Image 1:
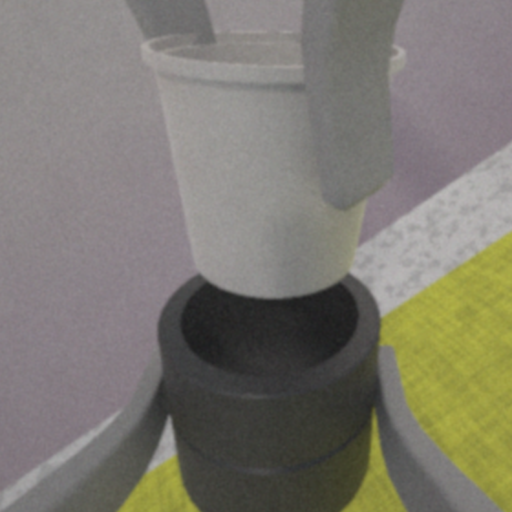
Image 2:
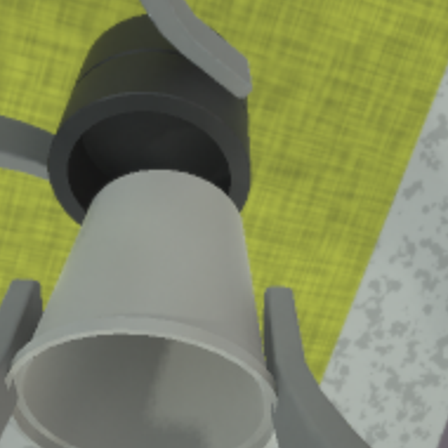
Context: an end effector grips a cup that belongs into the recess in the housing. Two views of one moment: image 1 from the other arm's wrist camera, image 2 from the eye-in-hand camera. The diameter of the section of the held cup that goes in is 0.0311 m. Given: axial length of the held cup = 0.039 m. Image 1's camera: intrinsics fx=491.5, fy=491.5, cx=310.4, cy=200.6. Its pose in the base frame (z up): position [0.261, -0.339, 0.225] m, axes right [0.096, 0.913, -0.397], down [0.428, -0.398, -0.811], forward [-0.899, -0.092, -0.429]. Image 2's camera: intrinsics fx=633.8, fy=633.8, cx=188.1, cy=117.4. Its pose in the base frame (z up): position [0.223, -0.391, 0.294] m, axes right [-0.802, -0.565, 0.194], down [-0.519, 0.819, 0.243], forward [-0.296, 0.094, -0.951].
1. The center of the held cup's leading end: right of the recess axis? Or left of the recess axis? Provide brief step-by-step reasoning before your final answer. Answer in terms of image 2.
Leading end at x=164, y=229, recess at x=148, y=179
Gap along the axis ≈ 9.7 mm
Pushed straight in, it lands at x=168, y=197
Its miss has a component of 22.1 px right
Scale that way ≈ 4.76 px/mm
Offset = 22.1 / 4.76 = 4.6 mm
Answer: Right
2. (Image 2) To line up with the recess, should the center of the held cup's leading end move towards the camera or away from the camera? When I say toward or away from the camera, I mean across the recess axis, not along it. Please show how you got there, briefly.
Image 2: leading end at x=164, y=229, recess at x=148, y=179
Image 1: leading end at x=275, y=250, recess at x=270, y=310
Let g be the gap along the axis, d the offset away from image 2's camera, and s the offset to the right in image 2
s ≈ 4.7 mm
In image 2 it looks 9.3 mm out along the axis: 0.64 g + 0.77 d - 0.02 s = 9.3
In image 1 it looks 1.3 mm across the axis (right is positive): 0.88 d - 0.48 s = 1.3
Solving: g = 9.8 mm, d = 4.0 mm
Answer: Towards
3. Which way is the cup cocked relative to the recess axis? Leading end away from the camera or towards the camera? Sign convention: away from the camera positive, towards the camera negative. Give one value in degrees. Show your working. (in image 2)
If it were straight, the cup would be seen about 44° from end-on
It's seen about 46° from end-on
Its tail end leans 46 - 44 = 2° away from the camera, so its leading end points towards the camera
Answer: -2
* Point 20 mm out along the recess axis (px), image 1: x=267, y=218
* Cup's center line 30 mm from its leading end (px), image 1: x=275, y=98
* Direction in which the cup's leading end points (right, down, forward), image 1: [-0.03, 0.91, 0.42]
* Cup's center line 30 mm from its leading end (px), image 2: x=148, y=364
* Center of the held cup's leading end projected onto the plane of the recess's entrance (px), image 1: x=276, y=291
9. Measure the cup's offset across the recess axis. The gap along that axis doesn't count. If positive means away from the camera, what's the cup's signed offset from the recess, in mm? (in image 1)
+6.1 mm
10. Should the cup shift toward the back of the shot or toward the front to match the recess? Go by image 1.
Toward the front
